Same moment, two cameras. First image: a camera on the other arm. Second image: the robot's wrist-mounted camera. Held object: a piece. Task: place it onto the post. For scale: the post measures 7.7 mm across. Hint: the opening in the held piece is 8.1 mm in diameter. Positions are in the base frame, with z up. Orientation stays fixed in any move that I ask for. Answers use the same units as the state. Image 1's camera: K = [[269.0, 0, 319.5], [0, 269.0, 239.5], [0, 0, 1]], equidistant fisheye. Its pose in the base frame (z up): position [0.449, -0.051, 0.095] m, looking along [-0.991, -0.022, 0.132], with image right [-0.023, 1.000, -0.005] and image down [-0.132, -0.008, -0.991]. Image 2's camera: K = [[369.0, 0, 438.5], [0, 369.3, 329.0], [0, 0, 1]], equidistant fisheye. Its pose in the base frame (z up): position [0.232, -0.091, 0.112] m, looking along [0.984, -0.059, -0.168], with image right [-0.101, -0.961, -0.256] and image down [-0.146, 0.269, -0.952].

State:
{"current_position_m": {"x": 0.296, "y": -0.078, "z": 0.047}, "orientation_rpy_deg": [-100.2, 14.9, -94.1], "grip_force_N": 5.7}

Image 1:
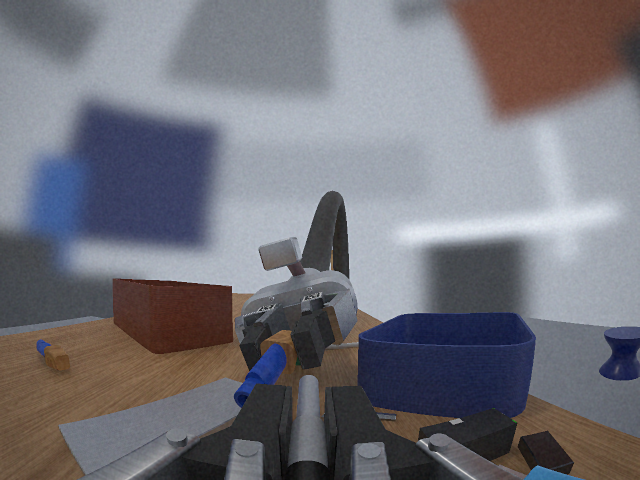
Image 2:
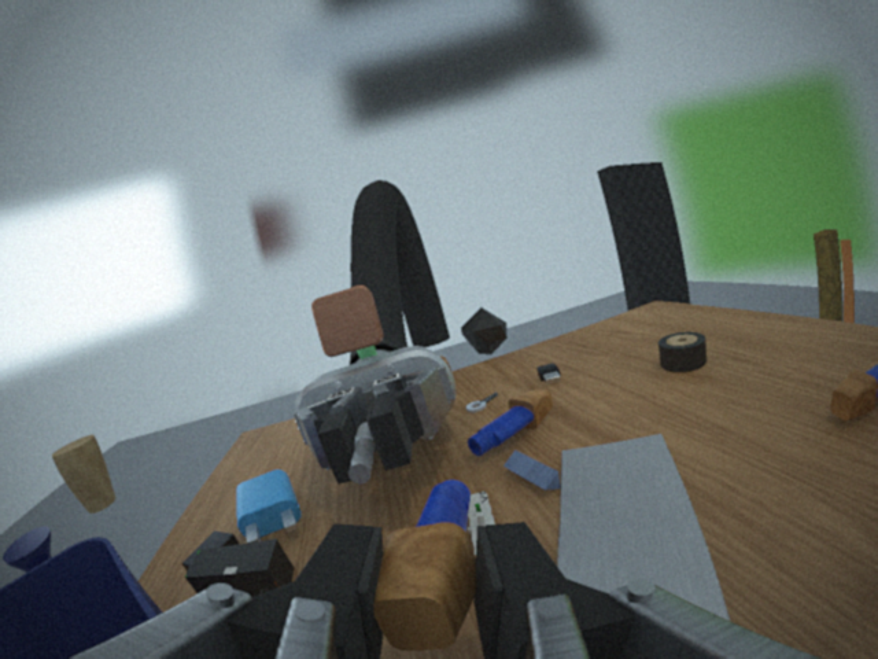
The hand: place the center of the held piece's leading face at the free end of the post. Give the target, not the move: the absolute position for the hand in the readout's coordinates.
{"x": 0.303, "y": -0.049, "z": 0.061}
